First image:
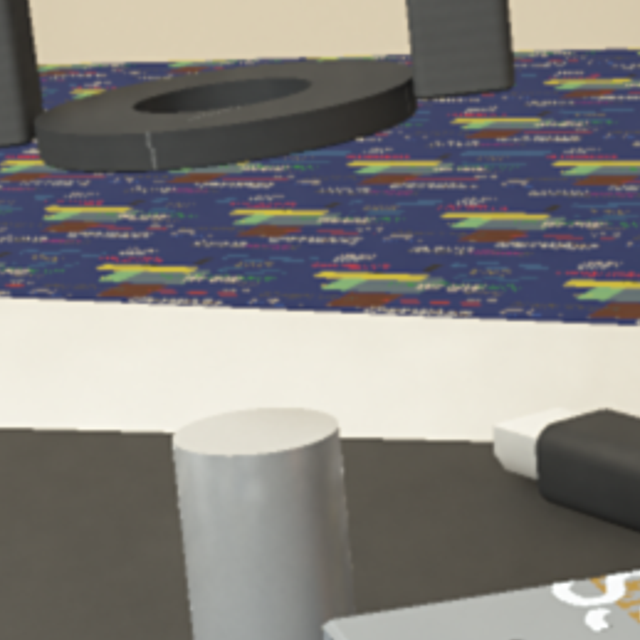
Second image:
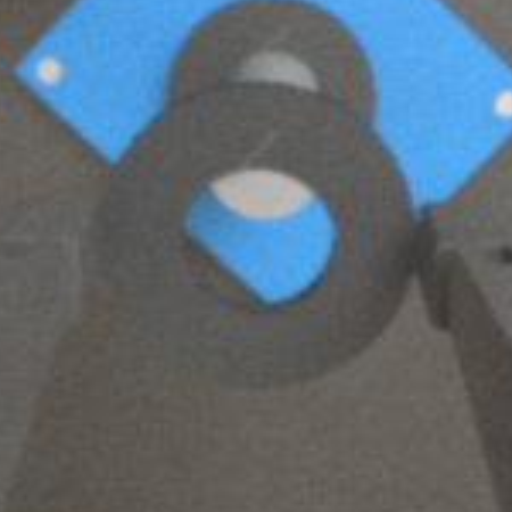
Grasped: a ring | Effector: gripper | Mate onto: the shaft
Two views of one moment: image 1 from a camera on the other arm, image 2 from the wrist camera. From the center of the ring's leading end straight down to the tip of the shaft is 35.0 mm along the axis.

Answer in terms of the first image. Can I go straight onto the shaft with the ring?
Yes. It's lined up and straight, so slide it straight on.
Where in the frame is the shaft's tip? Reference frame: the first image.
(255, 430)
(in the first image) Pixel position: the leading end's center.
(226, 132)
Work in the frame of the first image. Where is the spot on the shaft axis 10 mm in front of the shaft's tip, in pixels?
(247, 347)
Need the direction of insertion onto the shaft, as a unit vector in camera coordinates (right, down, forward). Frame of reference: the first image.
[0.13, 0.96, 0.26]
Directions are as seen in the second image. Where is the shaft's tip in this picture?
(264, 162)
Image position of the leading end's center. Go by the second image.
(257, 233)
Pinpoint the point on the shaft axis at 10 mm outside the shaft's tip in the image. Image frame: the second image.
(263, 179)
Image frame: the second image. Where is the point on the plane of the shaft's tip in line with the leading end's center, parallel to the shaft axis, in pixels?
(264, 164)
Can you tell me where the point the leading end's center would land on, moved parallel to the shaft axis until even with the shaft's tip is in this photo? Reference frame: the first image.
(255, 429)
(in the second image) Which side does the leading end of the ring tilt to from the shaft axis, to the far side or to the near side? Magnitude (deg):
0.0°
